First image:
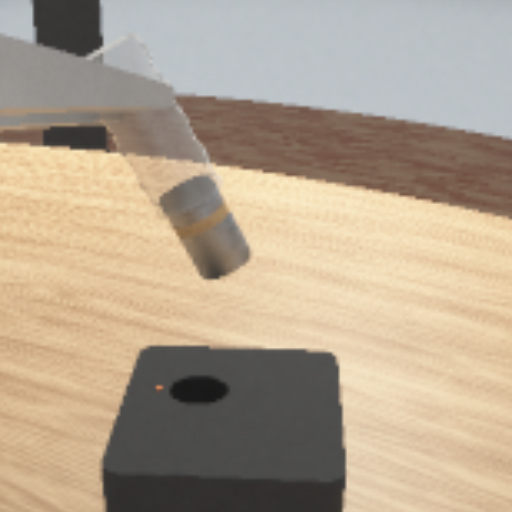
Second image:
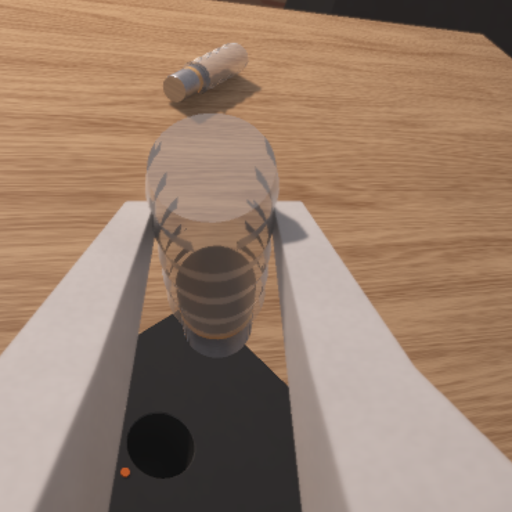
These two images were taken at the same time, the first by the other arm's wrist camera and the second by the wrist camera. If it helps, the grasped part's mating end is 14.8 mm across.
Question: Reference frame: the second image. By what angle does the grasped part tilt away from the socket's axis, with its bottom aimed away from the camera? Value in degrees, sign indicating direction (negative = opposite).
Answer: 25.3
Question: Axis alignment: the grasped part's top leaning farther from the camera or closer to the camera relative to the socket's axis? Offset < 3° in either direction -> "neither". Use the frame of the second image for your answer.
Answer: Closer
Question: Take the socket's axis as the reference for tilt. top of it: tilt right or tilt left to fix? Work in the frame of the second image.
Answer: right
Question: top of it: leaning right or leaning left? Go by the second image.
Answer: left
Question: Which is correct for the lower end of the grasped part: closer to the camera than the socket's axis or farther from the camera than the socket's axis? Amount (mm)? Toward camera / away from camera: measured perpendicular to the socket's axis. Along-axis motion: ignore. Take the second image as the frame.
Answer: Farther, 8.1 mm
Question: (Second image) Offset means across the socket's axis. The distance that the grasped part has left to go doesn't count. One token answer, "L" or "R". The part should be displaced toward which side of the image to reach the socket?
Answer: L
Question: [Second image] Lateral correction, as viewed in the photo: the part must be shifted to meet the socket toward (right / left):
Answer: Left
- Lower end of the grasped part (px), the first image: x=227, y=264
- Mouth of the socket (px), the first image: x=198, y=389
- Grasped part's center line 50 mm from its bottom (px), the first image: x=131, y=98
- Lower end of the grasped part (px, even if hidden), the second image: x=217, y=324
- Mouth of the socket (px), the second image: x=161, y=444
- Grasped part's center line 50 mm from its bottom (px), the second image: x=213, y=214
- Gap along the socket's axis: 36.1 mm
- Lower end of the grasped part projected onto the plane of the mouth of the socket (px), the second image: x=178, y=418
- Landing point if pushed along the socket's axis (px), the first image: x=227, y=386
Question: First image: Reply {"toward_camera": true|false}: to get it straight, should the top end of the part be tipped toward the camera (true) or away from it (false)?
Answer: {"toward_camera": false}
